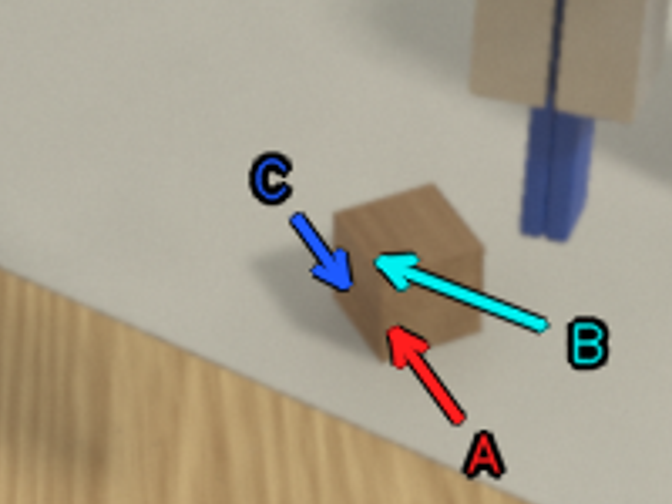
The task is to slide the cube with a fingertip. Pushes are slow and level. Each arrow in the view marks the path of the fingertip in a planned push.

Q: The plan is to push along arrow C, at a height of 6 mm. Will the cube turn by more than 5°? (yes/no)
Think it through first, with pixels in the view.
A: The push goes from (297, 219) to (344, 284).
In the view, it goes mostly down.
The center of mass is at (407, 272). Projected to the push's height, it's at (406, 296).
The push's line passes left of the center of mass.
Pushing down, left of the center of mass, turns it counterclockwise.
Answer: yes
